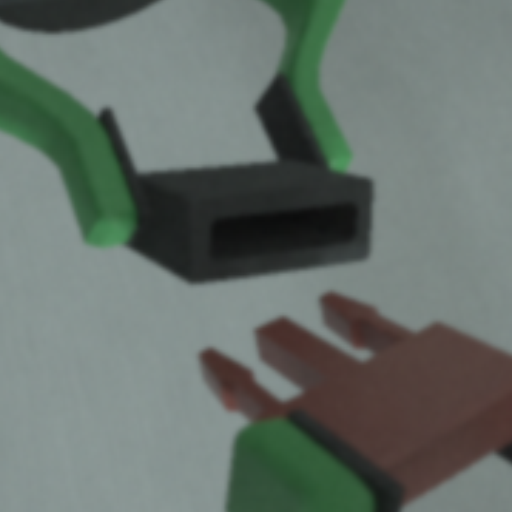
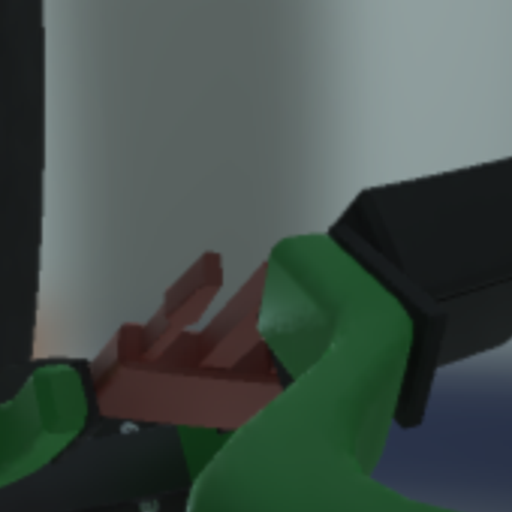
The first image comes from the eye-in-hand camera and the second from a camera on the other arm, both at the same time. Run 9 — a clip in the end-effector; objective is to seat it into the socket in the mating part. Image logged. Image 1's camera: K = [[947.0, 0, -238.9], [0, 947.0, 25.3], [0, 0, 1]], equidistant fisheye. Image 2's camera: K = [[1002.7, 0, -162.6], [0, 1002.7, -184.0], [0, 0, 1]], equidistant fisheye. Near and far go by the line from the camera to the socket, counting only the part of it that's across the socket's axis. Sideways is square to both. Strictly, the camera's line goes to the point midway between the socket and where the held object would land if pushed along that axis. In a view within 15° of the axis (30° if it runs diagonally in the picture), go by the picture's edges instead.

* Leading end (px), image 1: (270, 336)
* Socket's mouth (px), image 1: (287, 231)
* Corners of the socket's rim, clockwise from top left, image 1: (210, 218), (358, 200), (356, 242), (209, 262)
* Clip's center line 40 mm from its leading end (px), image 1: (407, 426)
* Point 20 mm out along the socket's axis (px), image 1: (352, 255)
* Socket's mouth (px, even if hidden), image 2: (387, 331)
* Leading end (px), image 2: (284, 277)
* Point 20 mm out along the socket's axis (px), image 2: (322, 389)
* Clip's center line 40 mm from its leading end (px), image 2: (181, 383)
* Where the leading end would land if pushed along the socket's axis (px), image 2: (308, 249)
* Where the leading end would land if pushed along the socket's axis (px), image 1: (246, 322)

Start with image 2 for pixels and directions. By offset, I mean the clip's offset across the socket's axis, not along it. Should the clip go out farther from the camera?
No

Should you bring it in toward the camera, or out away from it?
In toward the camera

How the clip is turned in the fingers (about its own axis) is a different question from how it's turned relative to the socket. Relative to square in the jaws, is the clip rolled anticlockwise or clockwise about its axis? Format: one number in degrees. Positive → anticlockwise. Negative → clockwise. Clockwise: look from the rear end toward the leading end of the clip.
+17

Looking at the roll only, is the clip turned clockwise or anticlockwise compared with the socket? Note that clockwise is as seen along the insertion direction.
Anticlockwise

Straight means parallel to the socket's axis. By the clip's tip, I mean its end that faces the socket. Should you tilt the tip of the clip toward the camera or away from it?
toward

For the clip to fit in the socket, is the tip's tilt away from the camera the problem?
Yes
